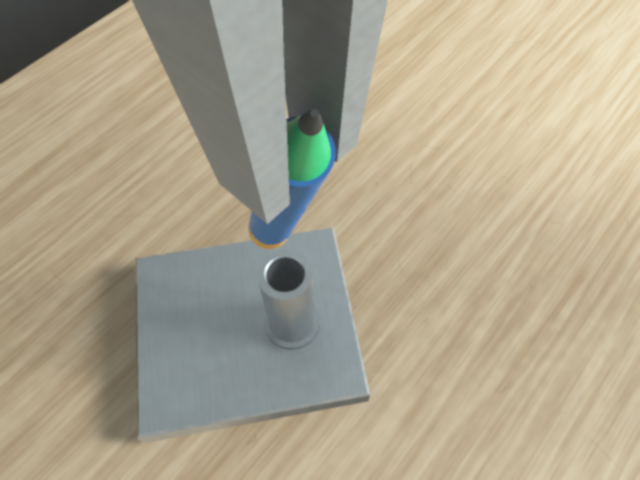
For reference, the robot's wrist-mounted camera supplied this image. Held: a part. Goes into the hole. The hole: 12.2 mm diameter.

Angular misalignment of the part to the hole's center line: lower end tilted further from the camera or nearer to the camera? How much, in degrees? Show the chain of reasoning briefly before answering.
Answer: Lower end at (268, 229)
50 mm back along its center line: (287, 183)
If it were straight, that would be at (246, 105)
The difference has a component of 71.6 px nearer to the camera
At about 4.03 px/mm, that's 71.6 / 4.03 = 17.8 mm
Its top leans asin(17.8 / 50) = 21° that way, so its lower end points further from the camera
Answer: Further, 21°

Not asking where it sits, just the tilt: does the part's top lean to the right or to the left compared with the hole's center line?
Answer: Right

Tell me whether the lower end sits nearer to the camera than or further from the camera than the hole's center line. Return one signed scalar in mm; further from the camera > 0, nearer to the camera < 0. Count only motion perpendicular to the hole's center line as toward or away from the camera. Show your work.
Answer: Lower end at (268, 229), hole at (284, 273)
Gap along the axis ≈ 25.9 mm
Pushed straight in, it lands at (276, 269)
Its miss has a component of 5.4 px further from the camera
Scale that way ≈ 2.84 px/mm
Offset = 5.4 / 2.84 = 1.9 mm
Answer: +1.9

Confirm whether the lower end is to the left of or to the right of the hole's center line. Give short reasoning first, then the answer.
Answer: Lower end at (268, 229), hole at (284, 273)
Gap along the axis ≈ 25.9 mm
Pushed straight in, it lands at (276, 269)
Its miss has a component of 7.8 px to the left
Scale that way ≈ 3.16 px/mm
Offset = 7.8 / 3.16 = 2.5 mm
Answer: Left
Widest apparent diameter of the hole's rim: 38 px
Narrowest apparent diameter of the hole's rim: 34 px
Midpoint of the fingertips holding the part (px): (289, 167)
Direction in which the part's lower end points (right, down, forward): [-0.17, 0.18, 0.97]
